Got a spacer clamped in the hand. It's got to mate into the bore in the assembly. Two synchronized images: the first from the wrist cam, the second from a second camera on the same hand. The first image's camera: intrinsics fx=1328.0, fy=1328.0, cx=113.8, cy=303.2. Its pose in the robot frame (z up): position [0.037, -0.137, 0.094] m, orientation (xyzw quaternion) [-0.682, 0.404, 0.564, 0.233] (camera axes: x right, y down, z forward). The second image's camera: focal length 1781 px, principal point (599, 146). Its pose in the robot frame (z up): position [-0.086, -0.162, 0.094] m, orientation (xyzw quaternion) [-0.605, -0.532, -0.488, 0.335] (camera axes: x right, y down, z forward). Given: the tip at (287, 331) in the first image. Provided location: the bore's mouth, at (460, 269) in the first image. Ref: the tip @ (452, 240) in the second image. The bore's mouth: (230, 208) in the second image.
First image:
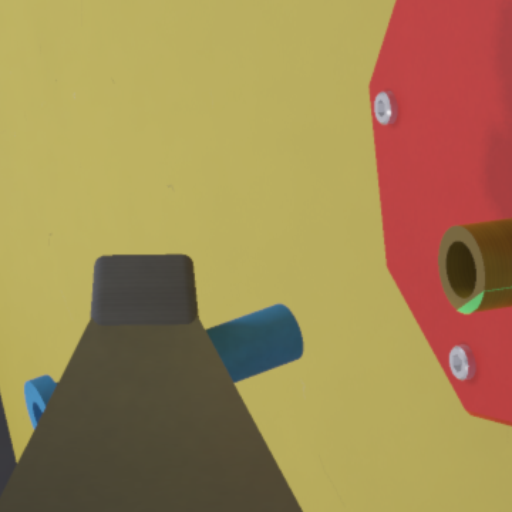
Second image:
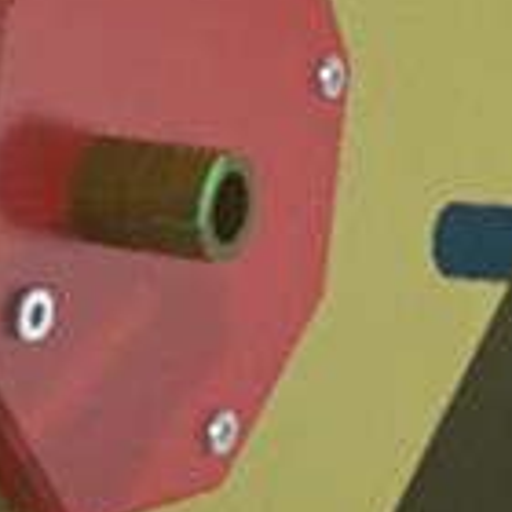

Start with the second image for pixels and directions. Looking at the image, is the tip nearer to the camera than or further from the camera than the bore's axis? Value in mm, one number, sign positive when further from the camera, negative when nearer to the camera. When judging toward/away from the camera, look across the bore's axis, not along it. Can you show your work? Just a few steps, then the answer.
The second image: tip at (452, 240), bore at (230, 208)
The first image: tip at (287, 331), bore at (460, 269)
Let g be the gap along the axis, d the offset away from the second image's camera, and s the offset downward in the second image
s ≈ 0.1 mm
In the second image it looks 17.4 mm out along the axis: 0.88 g + 0.48 d = 17.4
In the first image it looks 3.7 mm across the axis (down is positive): -0.83 d - 0.56 s = 3.7
Solving: g = 22.2 mm, d = -4.5 mm
Final answer: -4.5
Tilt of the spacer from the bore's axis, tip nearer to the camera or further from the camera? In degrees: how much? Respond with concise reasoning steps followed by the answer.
If it were straight, the spacer would be seen about 68° from end-on
It's seen about 58° from end-on
Its back end leans 68 - 58 = 10° nearer to the camera, so its tip points further from the camera
Final answer: Further, 10°
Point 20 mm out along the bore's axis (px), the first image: (293, 294)
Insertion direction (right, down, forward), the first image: [0.96, -0.14, 0.26]
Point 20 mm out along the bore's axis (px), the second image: (446, 238)
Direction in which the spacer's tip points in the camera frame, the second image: [-0.89, -0.04, 0.46]
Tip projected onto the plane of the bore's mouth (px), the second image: (203, 205)
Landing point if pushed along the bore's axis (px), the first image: (478, 301)
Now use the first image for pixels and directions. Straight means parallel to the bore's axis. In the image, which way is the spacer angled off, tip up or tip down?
Tip up
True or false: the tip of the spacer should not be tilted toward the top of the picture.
True
